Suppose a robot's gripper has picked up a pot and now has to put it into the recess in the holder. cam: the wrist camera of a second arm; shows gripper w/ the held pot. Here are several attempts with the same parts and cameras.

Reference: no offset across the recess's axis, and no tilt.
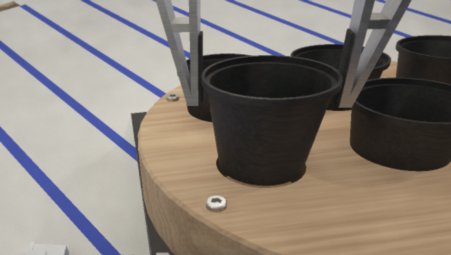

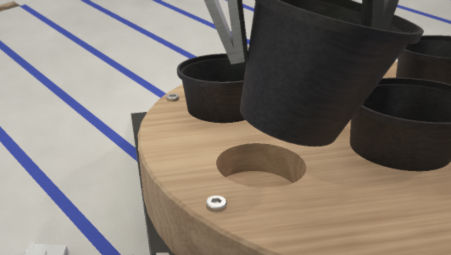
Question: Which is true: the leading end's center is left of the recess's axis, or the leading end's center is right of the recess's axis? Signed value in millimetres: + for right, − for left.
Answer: +6.7

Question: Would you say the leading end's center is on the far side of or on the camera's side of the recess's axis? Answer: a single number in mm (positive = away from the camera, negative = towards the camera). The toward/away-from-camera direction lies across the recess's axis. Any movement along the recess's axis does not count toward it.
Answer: -10.5
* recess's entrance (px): [260, 163]
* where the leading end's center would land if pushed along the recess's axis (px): [278, 181]

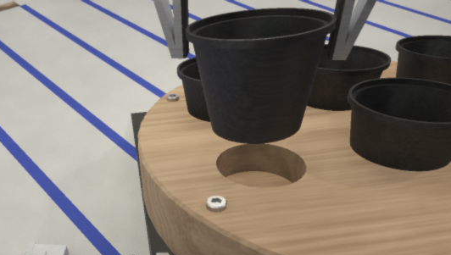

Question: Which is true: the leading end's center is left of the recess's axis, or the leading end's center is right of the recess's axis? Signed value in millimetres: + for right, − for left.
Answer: -2.9

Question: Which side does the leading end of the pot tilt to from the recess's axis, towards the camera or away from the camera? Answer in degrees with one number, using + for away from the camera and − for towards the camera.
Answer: 0

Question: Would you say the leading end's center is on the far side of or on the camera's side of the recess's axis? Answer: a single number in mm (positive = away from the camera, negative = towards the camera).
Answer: 0.0
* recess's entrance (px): [260, 163]
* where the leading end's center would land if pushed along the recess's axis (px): [251, 162]

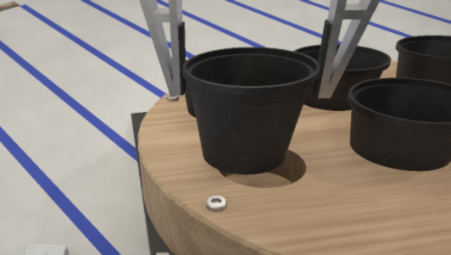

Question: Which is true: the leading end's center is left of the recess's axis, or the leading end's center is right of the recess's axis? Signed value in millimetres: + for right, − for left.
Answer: -6.2

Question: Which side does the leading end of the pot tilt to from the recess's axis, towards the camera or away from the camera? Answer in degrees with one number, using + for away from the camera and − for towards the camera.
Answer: 0

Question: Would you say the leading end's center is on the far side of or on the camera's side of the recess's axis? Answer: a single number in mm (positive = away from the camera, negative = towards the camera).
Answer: +2.6
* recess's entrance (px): [260, 163]
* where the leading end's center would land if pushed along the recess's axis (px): [242, 158]

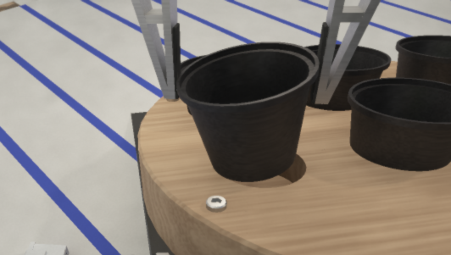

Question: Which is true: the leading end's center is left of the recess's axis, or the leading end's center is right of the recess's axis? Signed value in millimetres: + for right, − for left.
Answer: -2.8

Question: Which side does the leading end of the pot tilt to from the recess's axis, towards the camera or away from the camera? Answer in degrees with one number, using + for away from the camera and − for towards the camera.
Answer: +7
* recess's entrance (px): [260, 163]
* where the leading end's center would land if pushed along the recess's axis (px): [251, 163]
